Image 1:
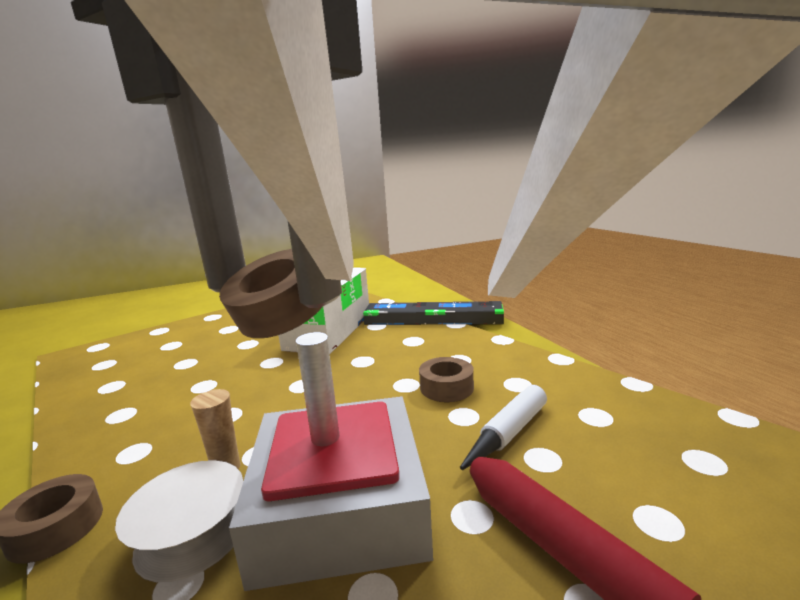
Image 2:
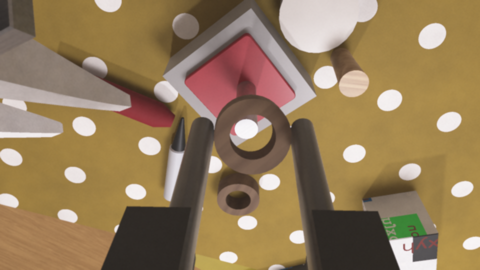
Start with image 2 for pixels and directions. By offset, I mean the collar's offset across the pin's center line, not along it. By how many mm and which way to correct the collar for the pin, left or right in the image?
2 mm left
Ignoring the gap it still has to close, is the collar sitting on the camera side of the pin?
Yes
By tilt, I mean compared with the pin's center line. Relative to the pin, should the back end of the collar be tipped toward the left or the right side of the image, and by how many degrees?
Toward the left side, 3 degrees
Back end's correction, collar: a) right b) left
b
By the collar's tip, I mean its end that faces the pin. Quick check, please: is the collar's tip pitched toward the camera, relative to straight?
No
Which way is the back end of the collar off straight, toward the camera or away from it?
Toward the camera, by 20°.
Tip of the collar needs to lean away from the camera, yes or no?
No
